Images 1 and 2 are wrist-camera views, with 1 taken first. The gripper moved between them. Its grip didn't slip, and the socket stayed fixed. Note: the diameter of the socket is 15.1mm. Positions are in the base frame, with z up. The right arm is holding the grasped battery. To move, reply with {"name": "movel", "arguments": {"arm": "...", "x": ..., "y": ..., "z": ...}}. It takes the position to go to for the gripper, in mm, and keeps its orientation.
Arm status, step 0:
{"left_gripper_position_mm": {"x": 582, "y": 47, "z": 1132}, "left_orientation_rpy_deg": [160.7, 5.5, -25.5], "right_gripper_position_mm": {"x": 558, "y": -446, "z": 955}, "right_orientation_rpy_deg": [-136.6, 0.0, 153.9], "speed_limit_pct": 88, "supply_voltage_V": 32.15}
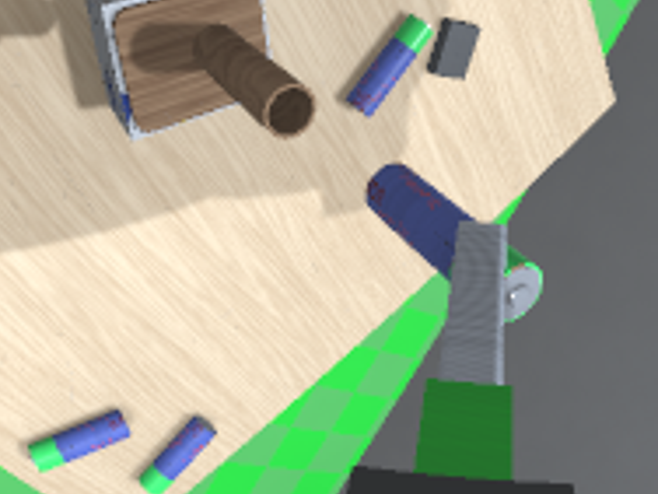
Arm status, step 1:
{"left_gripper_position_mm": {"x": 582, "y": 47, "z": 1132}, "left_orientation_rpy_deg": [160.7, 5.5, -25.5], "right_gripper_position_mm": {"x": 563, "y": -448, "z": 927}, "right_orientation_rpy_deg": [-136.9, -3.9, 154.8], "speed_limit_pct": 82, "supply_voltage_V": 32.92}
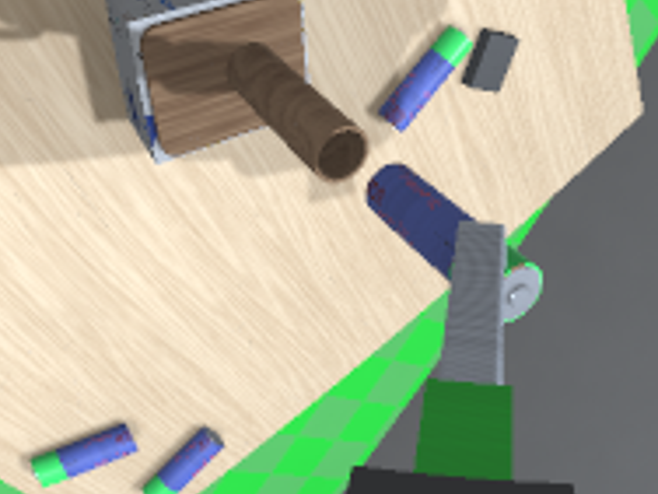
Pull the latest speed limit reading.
82%
